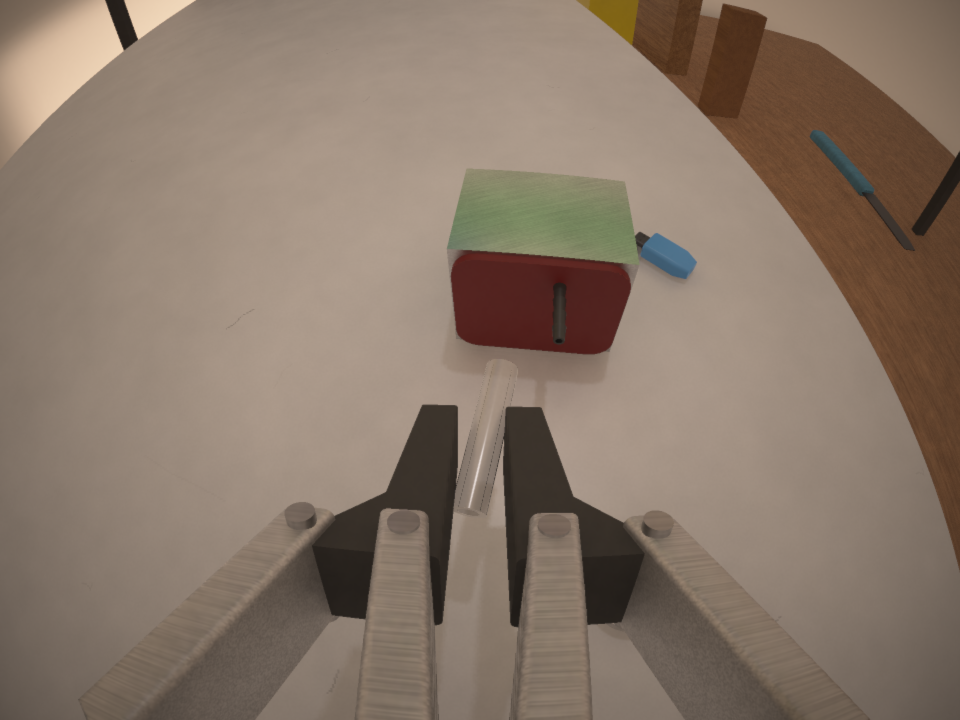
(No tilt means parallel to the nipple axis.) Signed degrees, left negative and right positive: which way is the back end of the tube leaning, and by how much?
-6°
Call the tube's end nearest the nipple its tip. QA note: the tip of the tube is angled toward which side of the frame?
Right
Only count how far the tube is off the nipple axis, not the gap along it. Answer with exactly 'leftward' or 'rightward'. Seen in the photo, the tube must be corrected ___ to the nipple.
rightward
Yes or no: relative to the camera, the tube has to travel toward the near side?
No
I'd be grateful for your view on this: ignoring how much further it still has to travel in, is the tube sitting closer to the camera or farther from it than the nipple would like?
closer
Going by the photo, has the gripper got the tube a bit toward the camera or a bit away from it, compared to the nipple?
A bit toward the camera, 13.2 mm.
